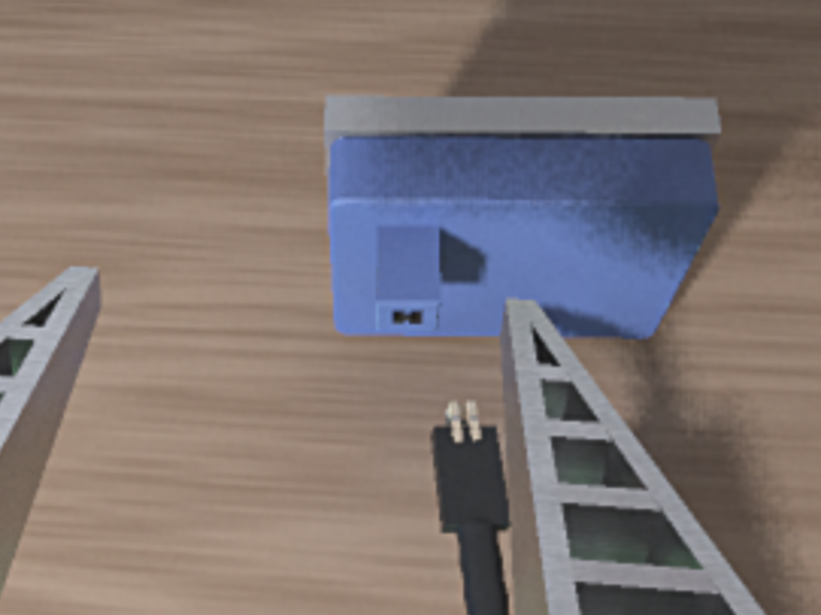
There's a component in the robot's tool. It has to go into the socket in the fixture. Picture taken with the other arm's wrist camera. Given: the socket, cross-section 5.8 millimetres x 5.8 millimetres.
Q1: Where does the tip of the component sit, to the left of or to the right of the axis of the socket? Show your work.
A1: Tip at [459, 406], socket at [407, 317]
Gap along the axis ≈ 16.1 mm
Pushed straight in, it lands at [457, 332]
Its miss has a component of 50.4 px to the right
Scale that way ≈ 5.01 px/mm
Offset = 50.4 / 5.01 = 10.1 mm
Answer: Right

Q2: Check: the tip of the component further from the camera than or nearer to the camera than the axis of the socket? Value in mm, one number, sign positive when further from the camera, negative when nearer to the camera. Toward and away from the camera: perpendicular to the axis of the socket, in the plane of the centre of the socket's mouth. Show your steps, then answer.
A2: Tip at [459, 406], socket at [407, 317]
Gap along the axis ≈ 16.1 mm
Pushed straight in, it lands at [457, 332]
Its miss has a component of 15.6 px further from the camera
Scale that way ≈ 2.22 px/mm
Offset = 15.6 / 2.22 = 7.0 mm
Answer: 7.0

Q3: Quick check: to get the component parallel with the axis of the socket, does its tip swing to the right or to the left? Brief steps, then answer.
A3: Tip at [459, 406]
30 mm back along its center line: [479, 552]
If it were straight, that would be at [463, 557]
The difference has a component of 15.7 px to the right
At about 5.51 px/mm, that's 15.7 / 5.51 = 2.8 mm
Its rear end leans asin(2.8 / 30) = 5° that way, so its tip points to the left
Answer: Right

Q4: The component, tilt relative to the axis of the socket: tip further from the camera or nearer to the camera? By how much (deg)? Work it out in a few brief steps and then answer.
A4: If it were straight, the component would be seen about 68° from end-on
It's seen about 63° from end-on
Its rear end leans 68 - 63 = 5° nearer to the camera, so its tip points further from the camera
Answer: 5 deg further

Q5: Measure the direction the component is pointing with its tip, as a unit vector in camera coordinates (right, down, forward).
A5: [-0.06, -0.84, 0.54]

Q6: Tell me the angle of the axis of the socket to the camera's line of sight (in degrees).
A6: 63

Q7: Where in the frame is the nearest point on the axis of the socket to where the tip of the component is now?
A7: [407, 392]
